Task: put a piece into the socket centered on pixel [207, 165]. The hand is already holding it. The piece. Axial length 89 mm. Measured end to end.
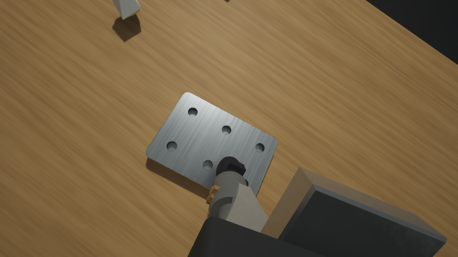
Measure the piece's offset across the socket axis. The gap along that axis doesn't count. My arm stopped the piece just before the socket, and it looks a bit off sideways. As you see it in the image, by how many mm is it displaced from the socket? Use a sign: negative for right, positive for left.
-16.3 mm
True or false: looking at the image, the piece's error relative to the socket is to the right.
True
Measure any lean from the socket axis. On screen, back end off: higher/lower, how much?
Lower, 31°
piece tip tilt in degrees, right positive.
8
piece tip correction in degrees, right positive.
-8
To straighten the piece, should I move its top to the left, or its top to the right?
Top to the right
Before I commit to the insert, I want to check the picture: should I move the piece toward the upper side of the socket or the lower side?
Move it toward the lower side in the picture.
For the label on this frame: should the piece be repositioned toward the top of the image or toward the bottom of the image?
Bottom
